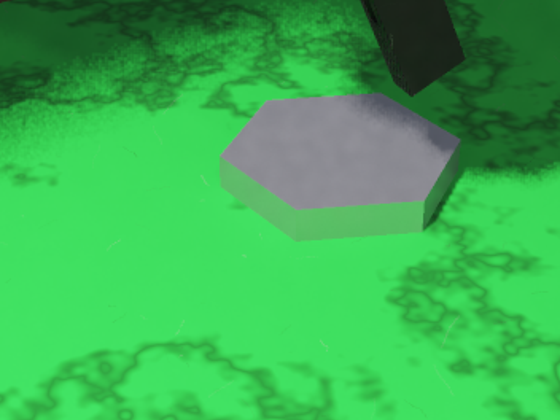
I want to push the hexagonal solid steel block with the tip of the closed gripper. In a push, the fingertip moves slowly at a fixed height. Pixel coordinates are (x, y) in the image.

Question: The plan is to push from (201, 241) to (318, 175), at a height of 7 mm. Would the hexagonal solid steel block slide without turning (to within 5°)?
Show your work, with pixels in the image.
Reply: In the image, it goes mostly right.
The center of mass is at (340, 163).
The push's line passes through the center of mass.
Pushing right, through the center of mass, slides it with almost no turn.
Answer: Yes.
